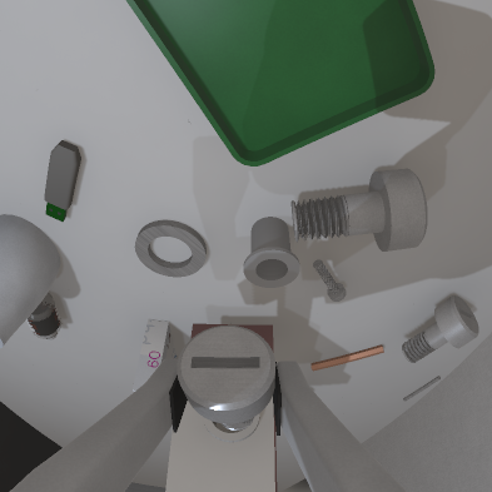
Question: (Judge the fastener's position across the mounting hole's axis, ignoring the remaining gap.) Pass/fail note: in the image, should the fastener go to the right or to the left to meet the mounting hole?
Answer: To the left

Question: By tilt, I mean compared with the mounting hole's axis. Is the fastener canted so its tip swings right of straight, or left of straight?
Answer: Right

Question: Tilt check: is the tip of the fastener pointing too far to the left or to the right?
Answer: right

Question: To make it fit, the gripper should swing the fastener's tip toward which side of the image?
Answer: Left

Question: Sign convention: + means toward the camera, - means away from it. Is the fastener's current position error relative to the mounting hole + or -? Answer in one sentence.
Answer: The error is +.

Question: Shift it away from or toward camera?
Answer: Away

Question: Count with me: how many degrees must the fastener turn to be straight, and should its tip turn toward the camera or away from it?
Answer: 2 degrees, away from the camera.
